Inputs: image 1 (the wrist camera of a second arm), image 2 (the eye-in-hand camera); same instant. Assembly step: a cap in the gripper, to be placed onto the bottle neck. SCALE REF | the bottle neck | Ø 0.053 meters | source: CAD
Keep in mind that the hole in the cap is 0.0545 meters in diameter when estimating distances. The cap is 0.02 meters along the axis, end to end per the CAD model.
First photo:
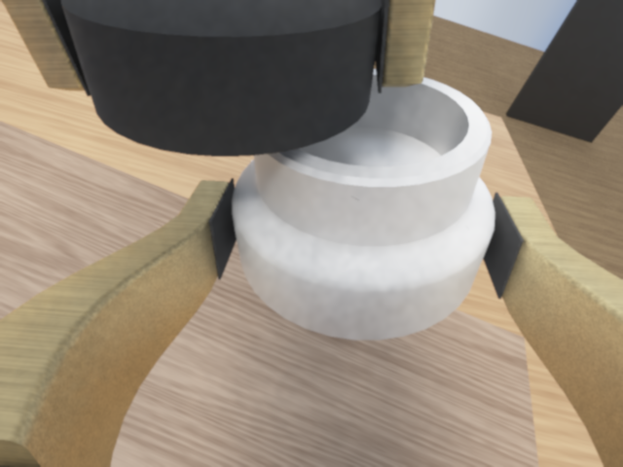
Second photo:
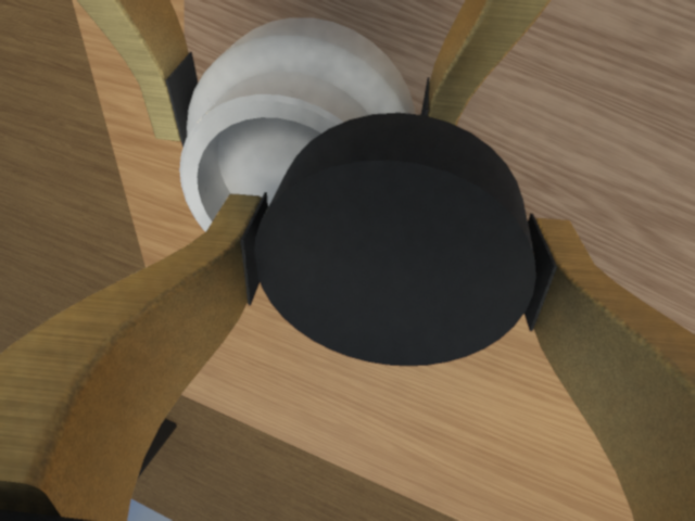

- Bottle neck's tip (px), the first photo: (368, 112)
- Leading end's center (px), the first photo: (237, 90)
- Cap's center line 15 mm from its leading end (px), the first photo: (231, 17)
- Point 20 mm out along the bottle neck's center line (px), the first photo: (377, 14)
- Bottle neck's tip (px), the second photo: (281, 200)
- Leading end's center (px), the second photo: (396, 227)
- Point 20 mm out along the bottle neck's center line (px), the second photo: (259, 249)
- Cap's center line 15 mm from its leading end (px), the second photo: (389, 269)
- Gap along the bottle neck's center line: 3.4 mm
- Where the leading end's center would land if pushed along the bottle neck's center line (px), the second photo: (396, 219)
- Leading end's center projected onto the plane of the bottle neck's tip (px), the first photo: (239, 104)
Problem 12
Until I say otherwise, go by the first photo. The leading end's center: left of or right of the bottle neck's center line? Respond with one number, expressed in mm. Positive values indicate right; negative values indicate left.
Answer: -29.3
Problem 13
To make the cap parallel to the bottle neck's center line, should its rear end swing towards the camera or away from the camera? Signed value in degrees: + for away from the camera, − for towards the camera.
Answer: -2
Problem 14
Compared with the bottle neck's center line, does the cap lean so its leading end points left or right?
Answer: Left
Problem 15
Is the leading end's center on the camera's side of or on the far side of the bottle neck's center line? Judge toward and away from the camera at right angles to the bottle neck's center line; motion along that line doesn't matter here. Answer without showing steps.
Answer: Far side
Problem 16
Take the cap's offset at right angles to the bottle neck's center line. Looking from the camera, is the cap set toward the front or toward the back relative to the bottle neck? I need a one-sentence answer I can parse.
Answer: It is set toward the back.
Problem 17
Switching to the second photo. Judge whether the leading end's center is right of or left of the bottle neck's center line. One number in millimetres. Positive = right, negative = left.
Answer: 29.5
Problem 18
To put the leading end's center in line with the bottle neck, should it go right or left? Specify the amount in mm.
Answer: Left, 29.5 mm
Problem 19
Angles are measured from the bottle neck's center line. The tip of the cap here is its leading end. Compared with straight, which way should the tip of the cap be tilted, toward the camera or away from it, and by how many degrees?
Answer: Away from the camera, 2°
